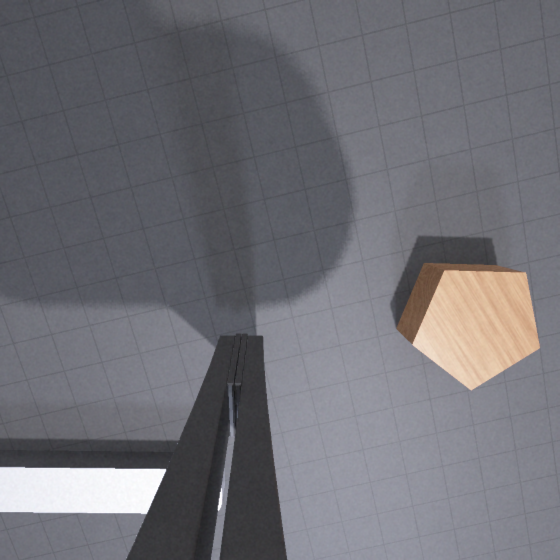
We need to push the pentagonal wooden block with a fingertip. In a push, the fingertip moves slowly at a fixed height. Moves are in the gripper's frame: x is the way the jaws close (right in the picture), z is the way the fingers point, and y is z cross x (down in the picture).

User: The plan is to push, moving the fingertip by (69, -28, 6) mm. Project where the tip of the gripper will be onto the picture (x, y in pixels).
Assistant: (462, 271)

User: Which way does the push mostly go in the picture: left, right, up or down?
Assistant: right

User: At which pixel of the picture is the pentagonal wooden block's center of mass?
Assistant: (465, 318)

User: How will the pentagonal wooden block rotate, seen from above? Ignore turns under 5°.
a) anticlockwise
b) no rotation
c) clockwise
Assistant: c

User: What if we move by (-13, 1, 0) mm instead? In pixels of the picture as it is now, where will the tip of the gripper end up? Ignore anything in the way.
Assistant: (203, 359)

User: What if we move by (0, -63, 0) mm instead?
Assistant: (237, 152)
